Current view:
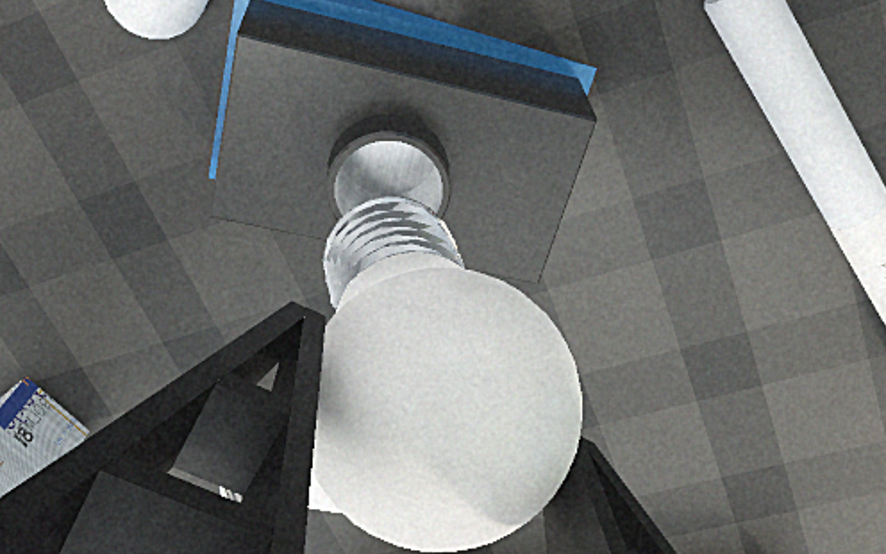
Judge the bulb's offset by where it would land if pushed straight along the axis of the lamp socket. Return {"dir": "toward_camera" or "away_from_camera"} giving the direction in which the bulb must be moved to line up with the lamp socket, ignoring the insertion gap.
{"dir": "away_from_camera"}

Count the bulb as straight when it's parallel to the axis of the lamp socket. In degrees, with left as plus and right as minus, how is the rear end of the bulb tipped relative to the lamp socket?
-9°

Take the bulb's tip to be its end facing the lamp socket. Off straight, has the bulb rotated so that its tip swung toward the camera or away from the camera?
Away from the camera

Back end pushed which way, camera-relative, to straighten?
Away from the camera.
